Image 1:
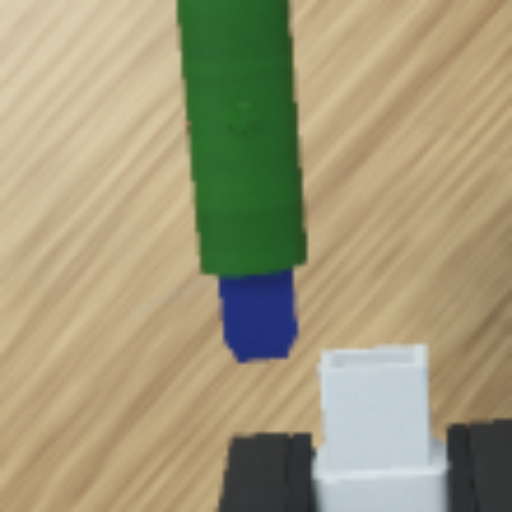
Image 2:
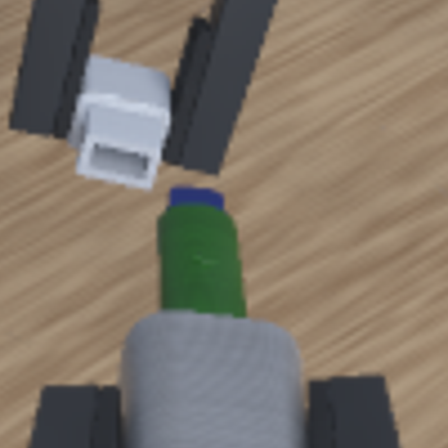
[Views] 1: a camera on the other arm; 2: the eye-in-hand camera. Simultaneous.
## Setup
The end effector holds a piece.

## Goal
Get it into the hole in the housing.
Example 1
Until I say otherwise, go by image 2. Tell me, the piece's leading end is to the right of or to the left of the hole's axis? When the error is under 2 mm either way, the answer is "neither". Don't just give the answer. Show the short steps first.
Tip at (194, 193), hole at (119, 161)
Gap along the axis ≈ 0.1 mm
Pushed straight in, it lands at (194, 193)
Its miss has a component of 73.8 px to the right
Scale that way ≈ 7.61 px/mm
Offset = 73.8 / 7.61 = 9.7 mm
So: Right
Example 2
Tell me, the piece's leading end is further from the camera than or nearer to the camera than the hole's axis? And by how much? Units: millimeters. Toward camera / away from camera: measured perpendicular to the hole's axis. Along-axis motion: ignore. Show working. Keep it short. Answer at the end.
Image 2: tip at (194, 193), hole at (119, 161)
Image 1: tip at (262, 356), hole at (373, 358)
Let g be the gap along the axis, d the offset away from image 2's camera, and s the offset to the right in image 2
s ≈ 9.7 mm
In image 2 it looks 4.2 mm out along the axis: 0.43 g + 0.9 d - 0.05 s = 4.2
In image 1 it looks 0.9 mm out along the axis: 0.94 g + 0.32 d - 0.09 s = 0.9
Solving: g = 0.1 mm, d = 5.1 mm
So: Further, 5.1 mm
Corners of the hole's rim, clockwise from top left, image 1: (333, 354), (413, 349), (413, 362), (332, 367)
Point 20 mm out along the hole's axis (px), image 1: (360, 155)
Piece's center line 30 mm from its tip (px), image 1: (236, 51)
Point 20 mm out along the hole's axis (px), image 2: (118, 232)
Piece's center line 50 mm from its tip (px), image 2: (210, 400)
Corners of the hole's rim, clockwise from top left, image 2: (94, 143), (151, 156), (144, 180), (87, 167)
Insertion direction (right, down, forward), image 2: [-0.05, -0.64, 0.77]
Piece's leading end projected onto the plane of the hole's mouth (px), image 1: (262, 358)
